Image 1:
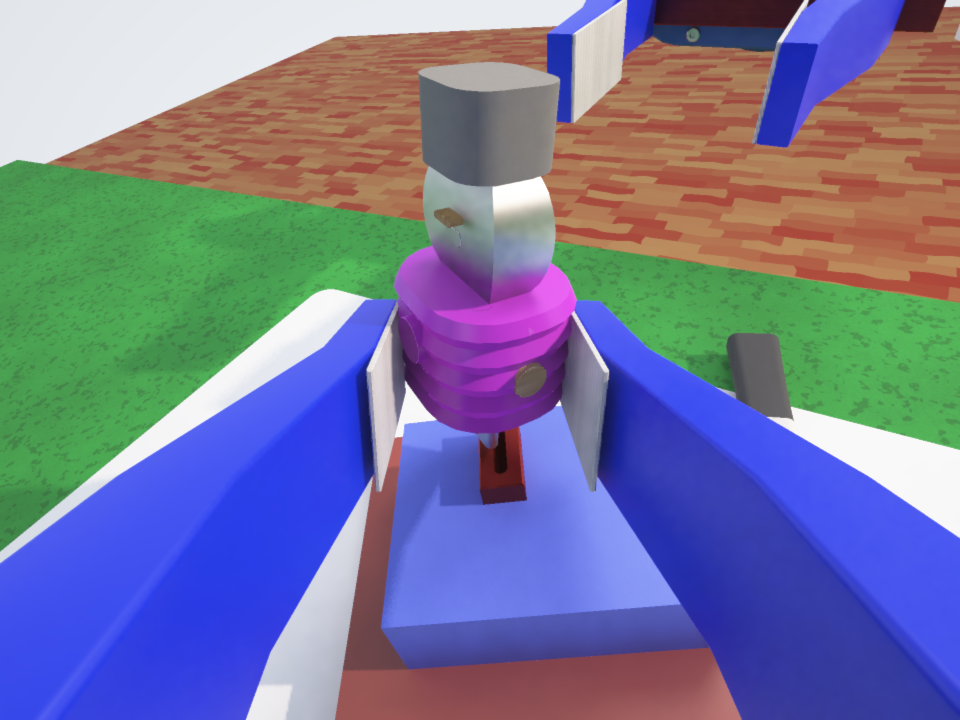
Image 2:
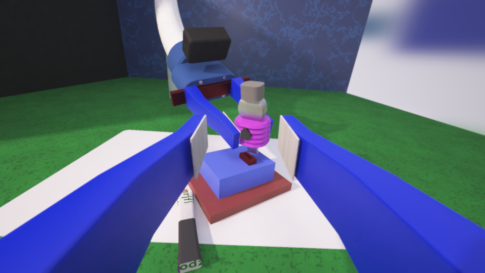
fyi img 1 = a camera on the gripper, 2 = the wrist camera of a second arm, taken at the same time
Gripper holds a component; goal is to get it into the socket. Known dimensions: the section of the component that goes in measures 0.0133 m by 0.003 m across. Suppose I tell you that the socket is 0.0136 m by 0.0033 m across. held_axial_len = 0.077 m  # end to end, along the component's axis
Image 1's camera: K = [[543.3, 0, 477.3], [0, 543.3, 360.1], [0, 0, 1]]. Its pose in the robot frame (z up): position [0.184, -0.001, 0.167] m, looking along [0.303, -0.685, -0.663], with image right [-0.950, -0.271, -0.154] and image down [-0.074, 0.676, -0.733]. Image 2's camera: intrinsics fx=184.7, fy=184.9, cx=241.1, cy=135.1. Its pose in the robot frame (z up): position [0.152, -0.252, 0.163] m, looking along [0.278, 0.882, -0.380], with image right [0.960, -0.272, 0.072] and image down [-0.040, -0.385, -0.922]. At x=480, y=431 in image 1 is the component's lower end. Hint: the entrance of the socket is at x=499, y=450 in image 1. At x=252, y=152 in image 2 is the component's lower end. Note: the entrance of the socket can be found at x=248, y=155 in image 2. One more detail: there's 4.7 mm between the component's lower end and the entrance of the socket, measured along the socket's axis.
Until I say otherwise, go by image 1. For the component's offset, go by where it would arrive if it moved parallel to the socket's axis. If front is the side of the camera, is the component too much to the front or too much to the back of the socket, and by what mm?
Too much to the back, 3.2 mm.
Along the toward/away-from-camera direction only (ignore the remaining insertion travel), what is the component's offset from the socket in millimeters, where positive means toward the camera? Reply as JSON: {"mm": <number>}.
{"mm": -3.2}
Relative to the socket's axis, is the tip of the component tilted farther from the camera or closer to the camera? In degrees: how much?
Closer, 3 degrees
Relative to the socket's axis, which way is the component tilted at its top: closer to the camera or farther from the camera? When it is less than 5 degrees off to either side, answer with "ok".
ok
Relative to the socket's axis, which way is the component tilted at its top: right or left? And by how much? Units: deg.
Right, 10 degrees
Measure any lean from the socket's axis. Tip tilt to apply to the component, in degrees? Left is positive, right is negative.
-10°
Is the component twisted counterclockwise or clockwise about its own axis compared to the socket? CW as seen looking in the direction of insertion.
Counterclockwise
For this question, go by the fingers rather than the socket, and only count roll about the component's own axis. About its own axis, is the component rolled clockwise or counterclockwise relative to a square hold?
Counterclockwise
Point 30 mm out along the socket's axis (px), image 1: x=480, y=359
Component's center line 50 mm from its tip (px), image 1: x=484, y=238
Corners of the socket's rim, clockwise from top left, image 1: x=492, y=430, x=504, y=428, x=507, y=472, x=493, y=474
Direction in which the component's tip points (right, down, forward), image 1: [-0.01, 0.79, 0.61]
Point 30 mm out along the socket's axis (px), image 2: x=250, y=130
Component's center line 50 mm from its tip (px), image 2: x=252, y=111
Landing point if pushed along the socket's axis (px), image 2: x=252, y=155
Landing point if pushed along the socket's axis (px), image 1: x=483, y=443
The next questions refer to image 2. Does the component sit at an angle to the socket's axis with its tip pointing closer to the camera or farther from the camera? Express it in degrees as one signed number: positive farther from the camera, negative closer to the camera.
9
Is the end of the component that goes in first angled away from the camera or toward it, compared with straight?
away
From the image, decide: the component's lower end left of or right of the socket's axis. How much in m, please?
Right, 0.0048 m
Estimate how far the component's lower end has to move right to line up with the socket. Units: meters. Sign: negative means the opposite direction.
-0.0048
